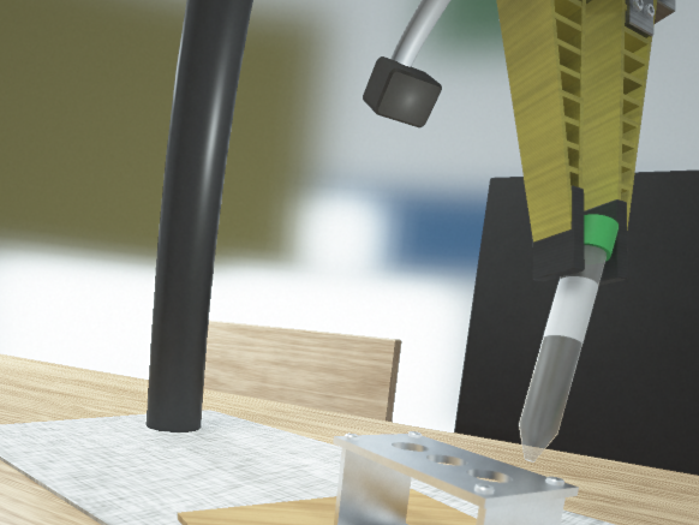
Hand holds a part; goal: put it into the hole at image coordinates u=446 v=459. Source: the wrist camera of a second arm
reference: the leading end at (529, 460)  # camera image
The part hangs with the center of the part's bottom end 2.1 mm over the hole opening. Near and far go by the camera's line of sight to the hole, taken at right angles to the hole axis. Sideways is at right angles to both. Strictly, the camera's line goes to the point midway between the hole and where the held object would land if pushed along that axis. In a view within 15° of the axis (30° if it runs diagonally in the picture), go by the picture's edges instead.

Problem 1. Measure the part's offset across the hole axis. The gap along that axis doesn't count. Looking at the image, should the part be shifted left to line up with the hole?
Yes

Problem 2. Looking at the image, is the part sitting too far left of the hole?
No

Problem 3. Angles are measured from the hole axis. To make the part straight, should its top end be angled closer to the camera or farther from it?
It should be angled closer to the camera.

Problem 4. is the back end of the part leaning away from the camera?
yes

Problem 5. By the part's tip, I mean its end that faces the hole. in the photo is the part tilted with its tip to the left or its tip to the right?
left

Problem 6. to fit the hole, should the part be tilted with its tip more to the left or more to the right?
right

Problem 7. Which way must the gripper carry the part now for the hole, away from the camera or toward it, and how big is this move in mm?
Toward the camera, 14.0 mm.

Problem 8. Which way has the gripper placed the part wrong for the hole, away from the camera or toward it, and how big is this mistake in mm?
Away from the camera, 14.0 mm.
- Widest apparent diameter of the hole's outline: 42 px
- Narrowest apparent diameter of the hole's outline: 9 px
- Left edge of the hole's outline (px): (426, 456)
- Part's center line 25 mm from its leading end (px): (546, 400)
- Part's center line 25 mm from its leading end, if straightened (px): (539, 397)
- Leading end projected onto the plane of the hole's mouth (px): (528, 465)
